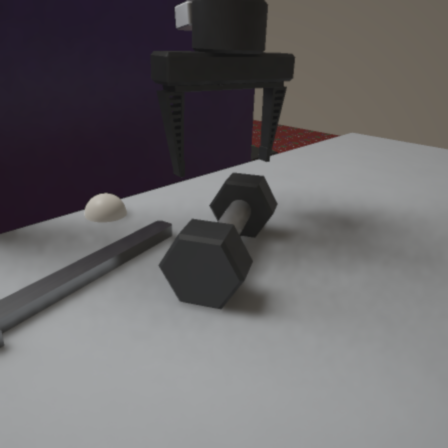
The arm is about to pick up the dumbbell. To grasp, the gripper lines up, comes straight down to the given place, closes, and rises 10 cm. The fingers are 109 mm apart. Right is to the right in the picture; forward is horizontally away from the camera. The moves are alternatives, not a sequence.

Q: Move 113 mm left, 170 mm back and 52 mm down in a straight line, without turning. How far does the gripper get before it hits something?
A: About 36 mm

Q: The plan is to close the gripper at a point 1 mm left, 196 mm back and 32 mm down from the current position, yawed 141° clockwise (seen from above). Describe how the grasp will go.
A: A finger hits the dumbbell on the way in.

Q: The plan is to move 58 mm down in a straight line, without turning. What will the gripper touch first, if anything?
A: Nothing
